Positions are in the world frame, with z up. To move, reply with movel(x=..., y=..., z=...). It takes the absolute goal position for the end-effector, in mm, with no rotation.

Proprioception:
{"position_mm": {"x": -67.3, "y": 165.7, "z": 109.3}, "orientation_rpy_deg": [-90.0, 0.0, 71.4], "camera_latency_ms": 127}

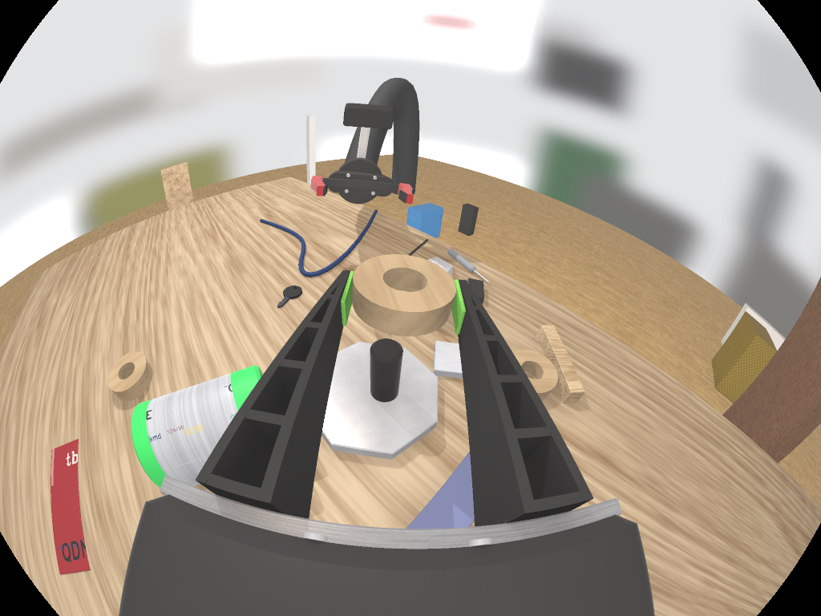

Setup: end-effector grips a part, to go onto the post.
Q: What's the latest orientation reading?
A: [-90.0, 0.0, 71.4]
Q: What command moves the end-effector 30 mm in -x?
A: movel(x=-97.3, y=165.7, z=109.3)
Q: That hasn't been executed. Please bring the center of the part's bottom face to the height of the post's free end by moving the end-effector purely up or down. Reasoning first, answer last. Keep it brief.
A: Now at {"x": -67.3, "y": 165.7, "z": 109.3}
Move by {"x": 0.0, "y": 0.0, "z": -42.3}
x: -67.3 + 0.0 = -67.3
y: 165.7 + 0.0 = 165.7
z: 109.3 - 42.3 = 67.0
=> movel(x=-67.3, y=165.7, z=67.0)
